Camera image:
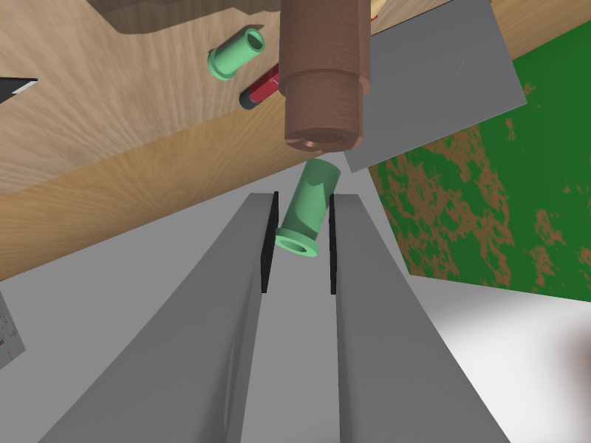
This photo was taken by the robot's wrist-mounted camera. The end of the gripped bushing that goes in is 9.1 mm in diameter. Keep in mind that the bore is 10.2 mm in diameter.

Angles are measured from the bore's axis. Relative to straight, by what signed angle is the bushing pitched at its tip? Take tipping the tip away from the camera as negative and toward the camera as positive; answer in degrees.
-7°

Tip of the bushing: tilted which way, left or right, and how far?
19° to the right

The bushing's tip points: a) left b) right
b

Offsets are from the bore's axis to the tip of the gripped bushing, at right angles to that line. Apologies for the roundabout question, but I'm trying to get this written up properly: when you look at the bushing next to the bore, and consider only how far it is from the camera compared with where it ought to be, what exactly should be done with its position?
Move it farther from the camera

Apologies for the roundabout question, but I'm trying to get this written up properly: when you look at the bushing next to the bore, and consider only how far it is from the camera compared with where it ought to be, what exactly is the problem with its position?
It's too close to the camera

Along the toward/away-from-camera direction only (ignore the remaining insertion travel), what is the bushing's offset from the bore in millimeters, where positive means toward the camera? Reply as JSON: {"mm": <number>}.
{"mm": 2}
